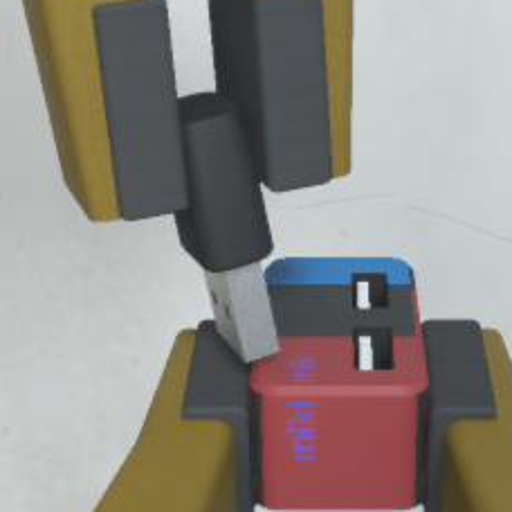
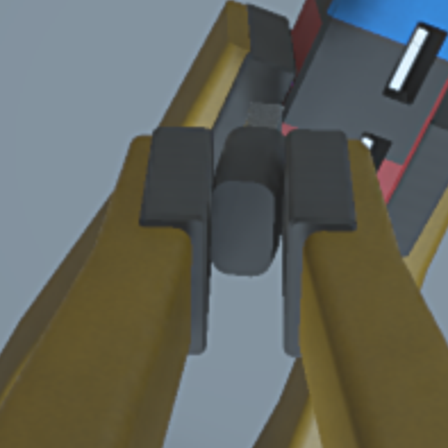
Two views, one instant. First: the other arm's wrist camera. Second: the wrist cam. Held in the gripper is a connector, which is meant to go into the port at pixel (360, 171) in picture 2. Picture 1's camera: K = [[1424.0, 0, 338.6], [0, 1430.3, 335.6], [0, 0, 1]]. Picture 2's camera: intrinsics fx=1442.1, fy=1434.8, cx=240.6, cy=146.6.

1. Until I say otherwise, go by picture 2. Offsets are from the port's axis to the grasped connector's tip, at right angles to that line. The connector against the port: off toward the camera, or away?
toward the camera
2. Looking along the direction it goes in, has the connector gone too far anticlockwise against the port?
Yes
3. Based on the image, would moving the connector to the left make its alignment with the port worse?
Yes
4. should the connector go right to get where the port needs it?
yes
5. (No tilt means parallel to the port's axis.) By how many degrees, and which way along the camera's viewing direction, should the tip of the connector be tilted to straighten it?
6.0° toward the camera
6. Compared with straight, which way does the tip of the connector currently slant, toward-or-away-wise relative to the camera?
Away from the camera
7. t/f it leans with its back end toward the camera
true
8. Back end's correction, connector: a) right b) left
a
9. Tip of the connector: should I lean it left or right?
Left.
